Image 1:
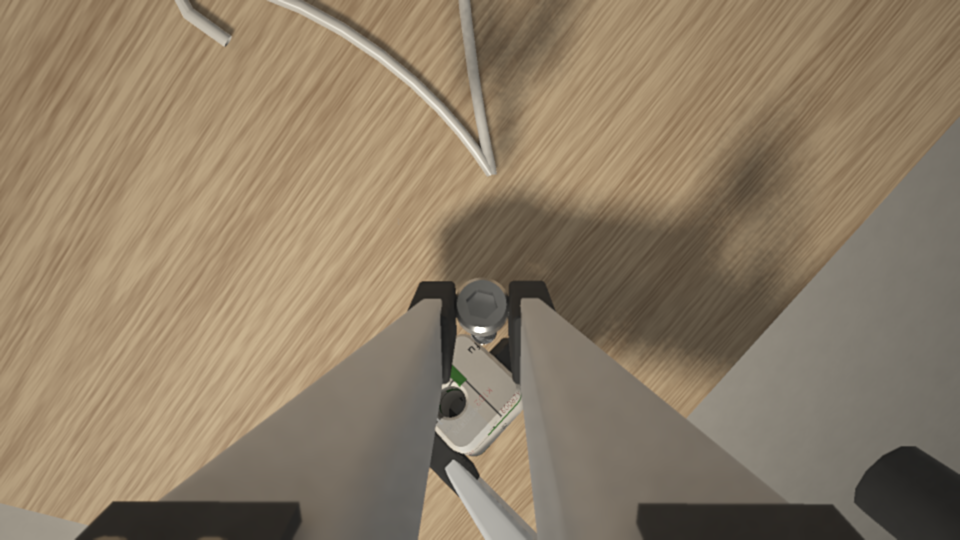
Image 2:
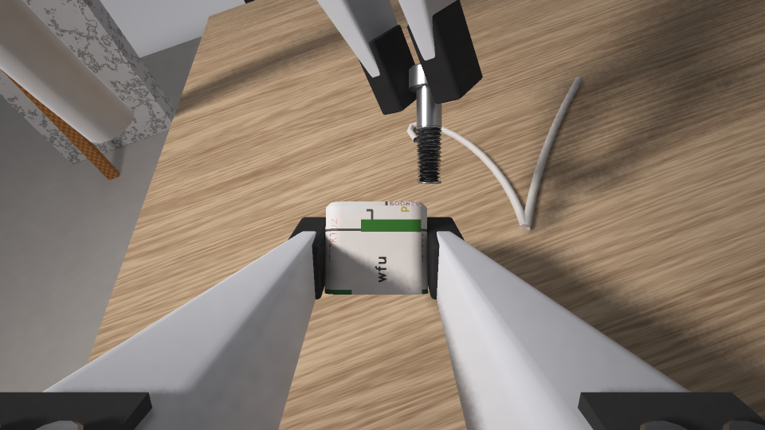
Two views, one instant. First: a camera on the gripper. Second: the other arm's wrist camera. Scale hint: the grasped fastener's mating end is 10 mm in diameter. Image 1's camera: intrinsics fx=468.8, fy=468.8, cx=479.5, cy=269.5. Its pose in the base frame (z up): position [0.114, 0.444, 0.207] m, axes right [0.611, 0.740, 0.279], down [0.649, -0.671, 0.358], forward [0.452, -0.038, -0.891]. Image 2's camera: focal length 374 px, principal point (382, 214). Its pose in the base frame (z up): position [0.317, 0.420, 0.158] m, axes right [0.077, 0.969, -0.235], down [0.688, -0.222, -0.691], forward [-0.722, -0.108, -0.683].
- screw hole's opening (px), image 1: (450, 401)
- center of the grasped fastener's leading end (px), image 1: (483, 331)
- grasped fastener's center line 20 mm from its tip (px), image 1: (482, 320)
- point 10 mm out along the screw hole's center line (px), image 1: (444, 396)
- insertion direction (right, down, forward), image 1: [0.14, 0.42, 0.90]
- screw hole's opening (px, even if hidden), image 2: (360, 207)
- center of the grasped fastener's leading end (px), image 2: (428, 183)
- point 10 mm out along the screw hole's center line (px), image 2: (361, 180)
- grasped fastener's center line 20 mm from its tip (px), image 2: (429, 131)
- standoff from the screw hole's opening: 10.2 mm
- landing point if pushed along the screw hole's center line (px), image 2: (429, 210)
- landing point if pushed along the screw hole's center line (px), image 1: (487, 339)

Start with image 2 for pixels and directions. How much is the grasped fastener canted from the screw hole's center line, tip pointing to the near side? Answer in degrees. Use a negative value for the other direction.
-10

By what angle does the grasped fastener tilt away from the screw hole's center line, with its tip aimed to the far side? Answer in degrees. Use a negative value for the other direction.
10

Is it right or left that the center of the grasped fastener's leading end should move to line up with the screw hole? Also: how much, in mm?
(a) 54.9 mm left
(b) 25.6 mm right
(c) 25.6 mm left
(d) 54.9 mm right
c

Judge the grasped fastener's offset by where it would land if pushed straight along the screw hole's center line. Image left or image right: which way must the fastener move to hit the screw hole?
Image left

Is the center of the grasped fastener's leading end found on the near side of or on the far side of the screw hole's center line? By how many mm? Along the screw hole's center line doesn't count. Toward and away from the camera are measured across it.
7.2 mm to the far side

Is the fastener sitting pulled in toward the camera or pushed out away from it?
Pushed out away from the camera, 7.2 mm.

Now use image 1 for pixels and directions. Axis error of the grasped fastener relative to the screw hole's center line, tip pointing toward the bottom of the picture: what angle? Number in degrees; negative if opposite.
-7

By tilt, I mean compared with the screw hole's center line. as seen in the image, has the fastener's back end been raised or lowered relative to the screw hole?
it's been lowered.
